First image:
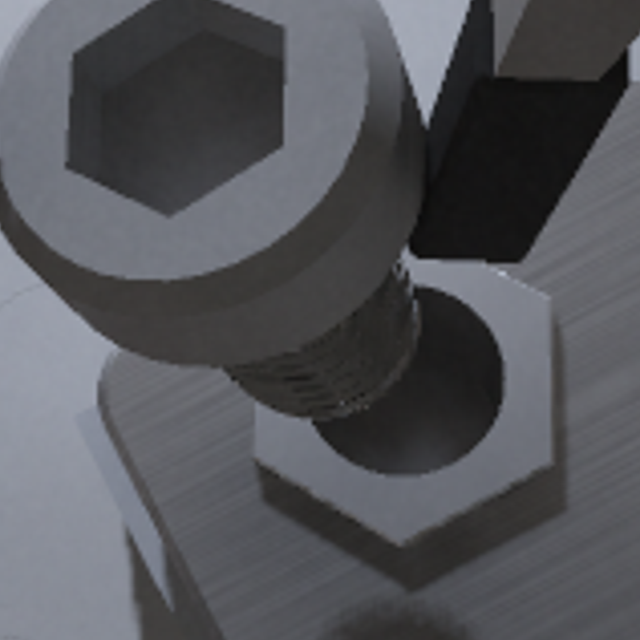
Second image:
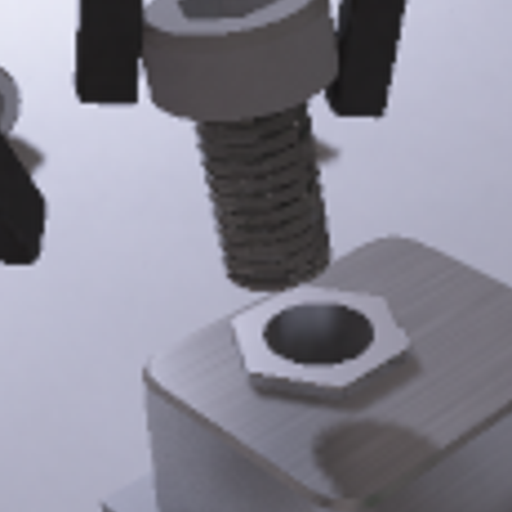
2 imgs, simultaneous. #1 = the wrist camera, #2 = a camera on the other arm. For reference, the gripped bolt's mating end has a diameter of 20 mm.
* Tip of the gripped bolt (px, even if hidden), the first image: [320, 324]
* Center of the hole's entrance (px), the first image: [402, 378]
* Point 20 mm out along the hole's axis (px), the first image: [394, 317]
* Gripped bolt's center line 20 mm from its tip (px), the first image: [272, 249]
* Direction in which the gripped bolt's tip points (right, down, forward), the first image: [0.32, 0.32, 0.89]
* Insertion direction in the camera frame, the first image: [0.20, 0.31, 0.93]
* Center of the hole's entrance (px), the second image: [319, 332]
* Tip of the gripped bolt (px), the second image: [278, 263]
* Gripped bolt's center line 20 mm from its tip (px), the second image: [260, 163]
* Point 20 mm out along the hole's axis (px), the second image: [317, 239]
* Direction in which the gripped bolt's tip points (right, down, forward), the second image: [0.12, 0.80, 0.59]
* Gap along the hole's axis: 15.6 mm
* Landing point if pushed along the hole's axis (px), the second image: [280, 336]
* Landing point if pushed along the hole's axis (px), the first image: [333, 370]
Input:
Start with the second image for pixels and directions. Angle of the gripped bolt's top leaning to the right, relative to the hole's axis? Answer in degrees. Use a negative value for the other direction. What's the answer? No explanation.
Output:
-7
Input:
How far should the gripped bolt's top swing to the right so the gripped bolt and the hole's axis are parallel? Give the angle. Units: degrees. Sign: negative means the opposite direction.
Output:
+7
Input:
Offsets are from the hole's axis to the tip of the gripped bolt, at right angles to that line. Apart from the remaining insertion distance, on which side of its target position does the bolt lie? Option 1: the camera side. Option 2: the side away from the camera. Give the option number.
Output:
1
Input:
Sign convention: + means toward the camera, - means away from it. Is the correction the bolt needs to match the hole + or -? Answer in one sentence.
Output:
The correction is -.
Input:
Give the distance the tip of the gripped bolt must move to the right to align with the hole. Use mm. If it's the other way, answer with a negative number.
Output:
+7.1
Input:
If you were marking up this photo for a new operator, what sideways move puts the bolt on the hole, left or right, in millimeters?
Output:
Right, 7.1 mm
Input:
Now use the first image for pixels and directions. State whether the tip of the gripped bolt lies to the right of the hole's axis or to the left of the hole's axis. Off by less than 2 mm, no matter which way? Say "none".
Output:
Left
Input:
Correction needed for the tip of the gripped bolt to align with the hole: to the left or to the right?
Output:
Right
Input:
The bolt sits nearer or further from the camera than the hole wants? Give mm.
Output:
Further, 2.2 mm.
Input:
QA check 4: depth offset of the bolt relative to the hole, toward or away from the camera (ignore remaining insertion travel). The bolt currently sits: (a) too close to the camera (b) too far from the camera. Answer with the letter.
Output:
b
